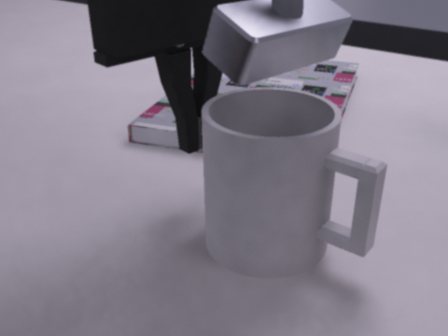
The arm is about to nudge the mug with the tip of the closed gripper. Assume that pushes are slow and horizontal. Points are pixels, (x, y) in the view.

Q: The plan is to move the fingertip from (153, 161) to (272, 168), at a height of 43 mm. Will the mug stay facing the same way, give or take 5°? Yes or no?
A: No

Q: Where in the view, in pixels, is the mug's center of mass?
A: (277, 191)

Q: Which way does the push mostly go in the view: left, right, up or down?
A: right
